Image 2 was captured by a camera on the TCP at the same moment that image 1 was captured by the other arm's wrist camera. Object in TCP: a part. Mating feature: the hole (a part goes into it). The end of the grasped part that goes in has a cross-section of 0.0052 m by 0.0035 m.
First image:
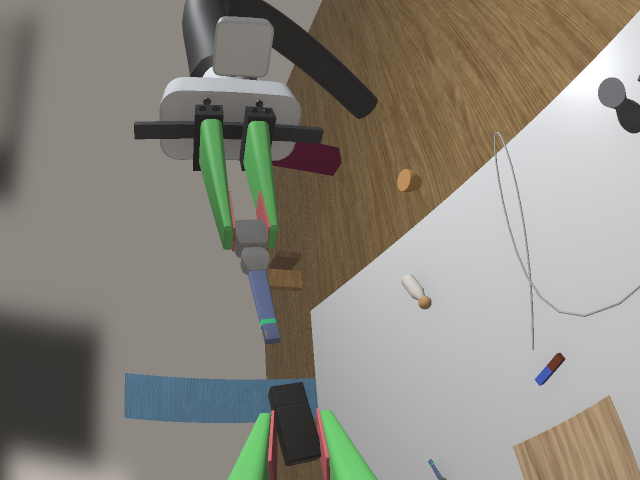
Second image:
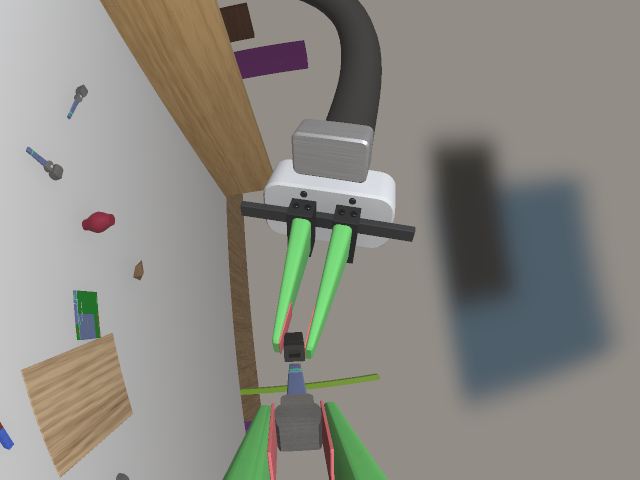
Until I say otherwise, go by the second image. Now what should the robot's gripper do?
It's lined up and straight, so push it straight in.
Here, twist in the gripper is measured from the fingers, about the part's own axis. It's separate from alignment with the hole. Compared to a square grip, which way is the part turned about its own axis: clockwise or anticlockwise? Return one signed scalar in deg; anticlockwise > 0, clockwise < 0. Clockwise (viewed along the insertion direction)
0.0
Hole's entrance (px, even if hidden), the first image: (284, 389)
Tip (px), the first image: (272, 341)
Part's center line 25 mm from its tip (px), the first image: (259, 284)
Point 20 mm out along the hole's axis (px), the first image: (271, 335)
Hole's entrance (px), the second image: (294, 353)
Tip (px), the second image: (295, 367)
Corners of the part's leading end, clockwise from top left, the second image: (289, 363), (300, 363), (301, 370), (289, 370)
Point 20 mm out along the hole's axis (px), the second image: (295, 368)
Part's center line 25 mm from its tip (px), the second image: (296, 391)
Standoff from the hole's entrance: 17.8 mm
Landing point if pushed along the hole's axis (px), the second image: (294, 353)
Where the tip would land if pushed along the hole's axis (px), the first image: (284, 389)
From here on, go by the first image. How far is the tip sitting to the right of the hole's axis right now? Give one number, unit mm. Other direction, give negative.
0.0
